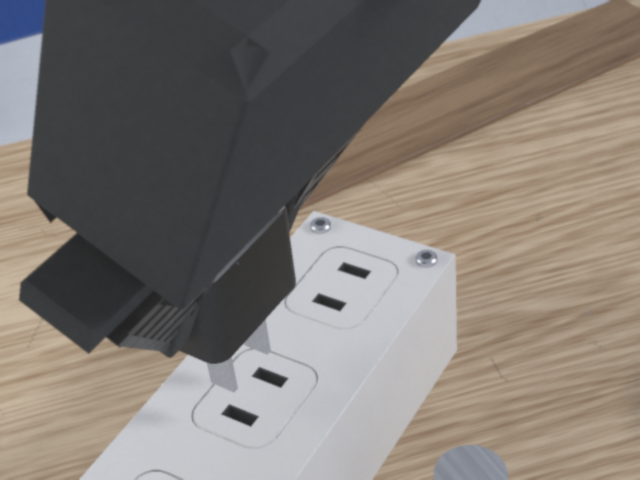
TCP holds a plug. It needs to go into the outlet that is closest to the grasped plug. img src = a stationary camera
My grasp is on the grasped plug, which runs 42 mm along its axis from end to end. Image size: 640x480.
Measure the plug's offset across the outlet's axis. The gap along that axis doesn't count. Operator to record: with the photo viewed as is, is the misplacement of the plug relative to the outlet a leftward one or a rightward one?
Leftward
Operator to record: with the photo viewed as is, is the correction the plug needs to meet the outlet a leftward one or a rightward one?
Rightward
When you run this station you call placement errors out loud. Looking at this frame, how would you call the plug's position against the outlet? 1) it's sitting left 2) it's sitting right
1
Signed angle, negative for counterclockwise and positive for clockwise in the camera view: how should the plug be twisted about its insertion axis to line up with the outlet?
-2°
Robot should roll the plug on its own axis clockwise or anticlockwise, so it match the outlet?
anticlockwise
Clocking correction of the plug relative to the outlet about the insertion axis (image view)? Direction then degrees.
CCW 2 deg
